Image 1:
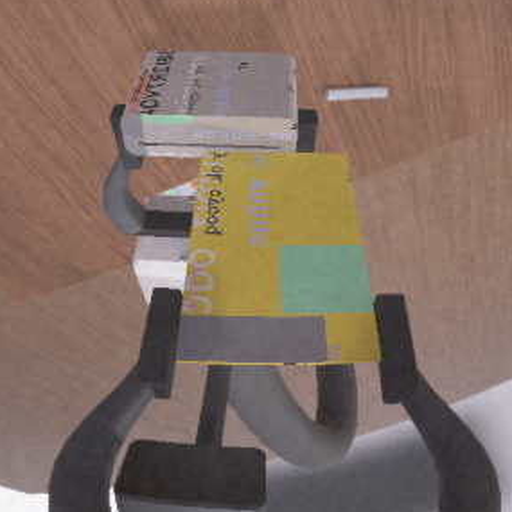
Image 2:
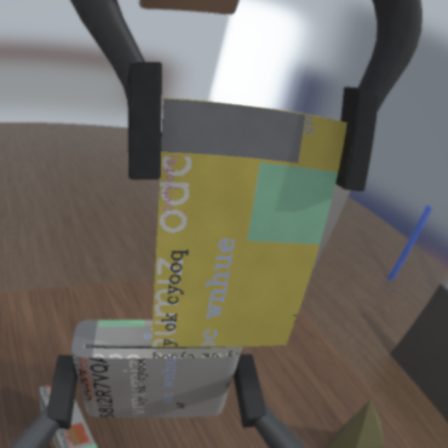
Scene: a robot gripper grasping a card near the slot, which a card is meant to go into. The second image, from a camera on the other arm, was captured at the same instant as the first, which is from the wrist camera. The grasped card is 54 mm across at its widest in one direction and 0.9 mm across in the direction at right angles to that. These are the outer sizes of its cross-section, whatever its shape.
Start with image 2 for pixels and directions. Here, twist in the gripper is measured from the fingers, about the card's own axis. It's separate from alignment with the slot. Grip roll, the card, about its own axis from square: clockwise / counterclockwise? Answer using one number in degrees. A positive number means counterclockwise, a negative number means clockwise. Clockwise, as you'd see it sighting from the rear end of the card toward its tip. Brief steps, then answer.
Across its tip, its midline runs from (154, 346) to (282, 344)
Square in the fingers, that would run from (154, 346) to (282, 344)
So it's rolled about 0°
Answer: 0
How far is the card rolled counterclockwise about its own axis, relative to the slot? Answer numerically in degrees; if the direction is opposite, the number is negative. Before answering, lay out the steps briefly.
Across its tip, its midline runs from (154, 346) to (282, 344)
Matched to the slot, that would run from (154, 346) to (282, 344)
So it's rolled about 0°
Answer: 0
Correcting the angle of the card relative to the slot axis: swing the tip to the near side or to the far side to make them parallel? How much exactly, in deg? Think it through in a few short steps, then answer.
Tip at (221, 346)
50 mm back along its center line: (246, 226)
If it were straight, that would be at (244, 230)
The difference has a component of 4.7 px to the far side
At about 1.57 px/mm, that's 4.7 / 1.57 = 3.0 mm
Its rear end leans asin(3.0 / 50) = 3° that way, so its tip points to the near side
Answer: far side, 3°
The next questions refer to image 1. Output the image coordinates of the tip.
(274, 153)
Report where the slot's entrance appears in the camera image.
(207, 146)
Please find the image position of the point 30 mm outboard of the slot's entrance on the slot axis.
(197, 206)
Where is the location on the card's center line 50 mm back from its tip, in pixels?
(277, 257)
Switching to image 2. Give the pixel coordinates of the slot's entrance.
(155, 346)
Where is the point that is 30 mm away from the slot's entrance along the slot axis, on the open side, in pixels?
(157, 284)
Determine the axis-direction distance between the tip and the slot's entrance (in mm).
0.9 mm
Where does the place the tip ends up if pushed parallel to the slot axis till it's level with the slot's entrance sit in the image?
(221, 348)
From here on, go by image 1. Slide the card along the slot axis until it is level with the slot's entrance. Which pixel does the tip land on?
(274, 151)
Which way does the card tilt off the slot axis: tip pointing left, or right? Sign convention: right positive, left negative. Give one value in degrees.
-1
